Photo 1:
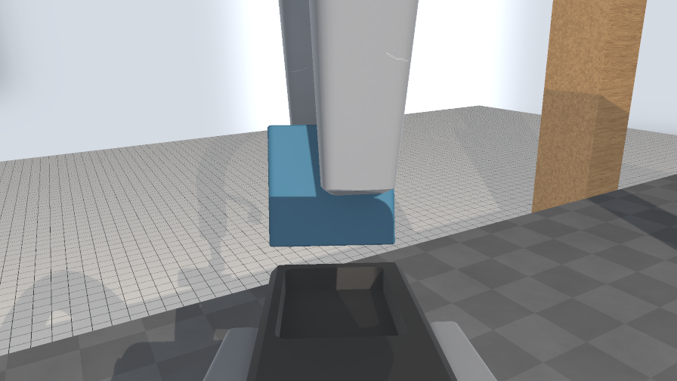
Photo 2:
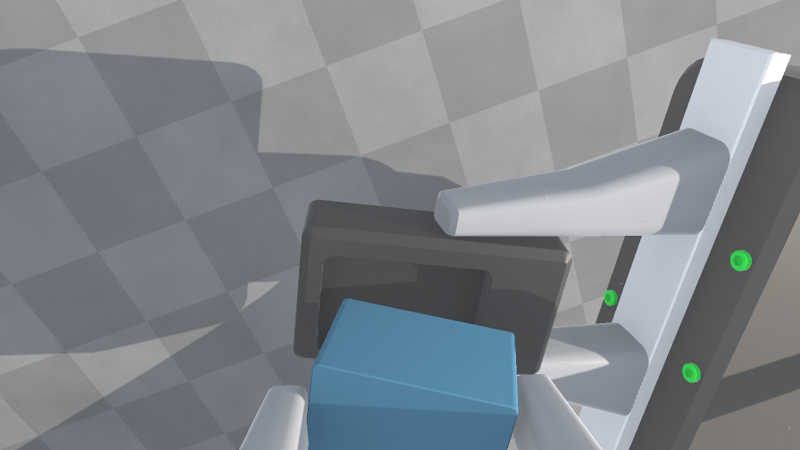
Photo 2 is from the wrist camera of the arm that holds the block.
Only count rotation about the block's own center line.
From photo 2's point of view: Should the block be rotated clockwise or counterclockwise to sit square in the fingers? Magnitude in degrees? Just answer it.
counterclockwise, 9°
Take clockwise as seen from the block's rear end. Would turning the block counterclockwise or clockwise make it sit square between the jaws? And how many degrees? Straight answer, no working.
counterclockwise, 9°
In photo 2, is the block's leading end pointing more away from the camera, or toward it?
away
